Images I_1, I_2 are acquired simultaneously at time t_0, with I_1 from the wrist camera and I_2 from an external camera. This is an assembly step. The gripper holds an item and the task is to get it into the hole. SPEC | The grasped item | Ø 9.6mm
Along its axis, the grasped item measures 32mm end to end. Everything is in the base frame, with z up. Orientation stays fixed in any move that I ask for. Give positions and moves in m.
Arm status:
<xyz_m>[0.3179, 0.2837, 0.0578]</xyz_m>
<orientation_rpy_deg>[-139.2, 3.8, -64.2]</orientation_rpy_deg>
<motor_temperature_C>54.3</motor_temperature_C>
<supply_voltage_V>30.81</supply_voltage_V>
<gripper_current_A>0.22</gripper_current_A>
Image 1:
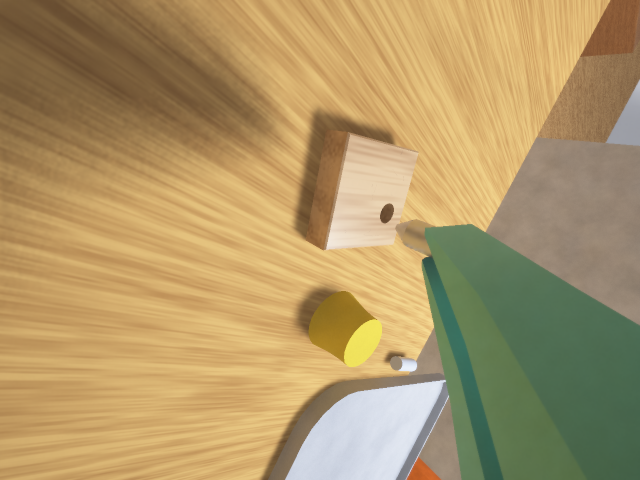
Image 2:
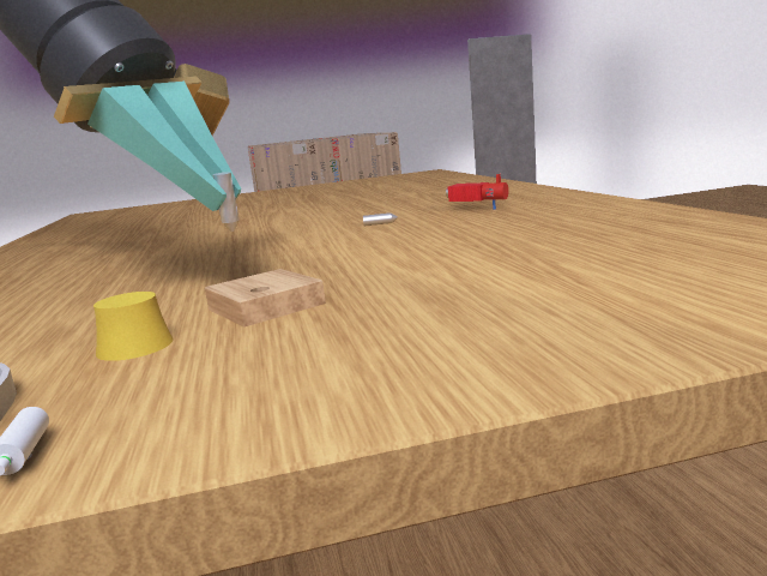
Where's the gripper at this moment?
[0.3179, 0.2837, 0.0578]
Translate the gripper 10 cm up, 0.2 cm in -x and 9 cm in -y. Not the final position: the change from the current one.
[-0.0020, -0.0900, 0.1000]
